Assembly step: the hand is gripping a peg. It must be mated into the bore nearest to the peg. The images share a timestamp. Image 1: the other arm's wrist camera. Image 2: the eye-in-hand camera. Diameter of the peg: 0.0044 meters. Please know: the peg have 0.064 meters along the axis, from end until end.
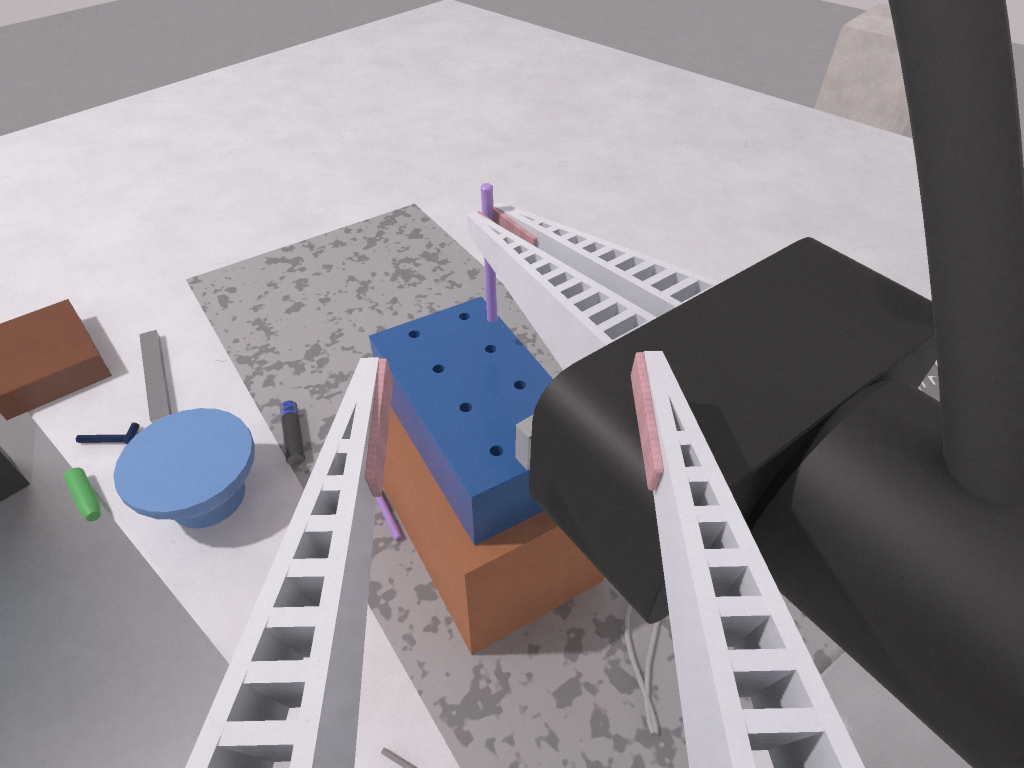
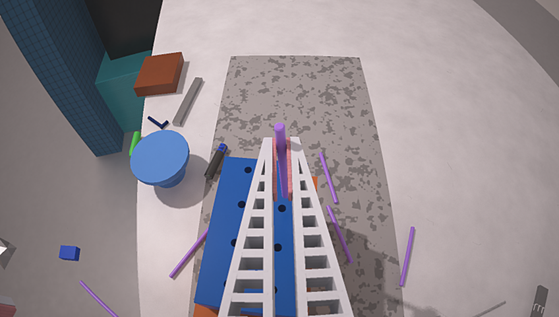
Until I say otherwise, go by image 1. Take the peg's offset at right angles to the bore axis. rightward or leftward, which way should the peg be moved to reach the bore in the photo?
leftward
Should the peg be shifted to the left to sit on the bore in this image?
Yes
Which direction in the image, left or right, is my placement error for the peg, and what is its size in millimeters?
Right, 0.9 mm
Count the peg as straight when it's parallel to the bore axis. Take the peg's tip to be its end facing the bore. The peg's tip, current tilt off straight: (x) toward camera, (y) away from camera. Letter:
y
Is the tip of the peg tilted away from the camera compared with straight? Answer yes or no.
yes
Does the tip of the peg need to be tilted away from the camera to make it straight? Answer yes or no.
no
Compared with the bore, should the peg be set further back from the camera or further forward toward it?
Further forward
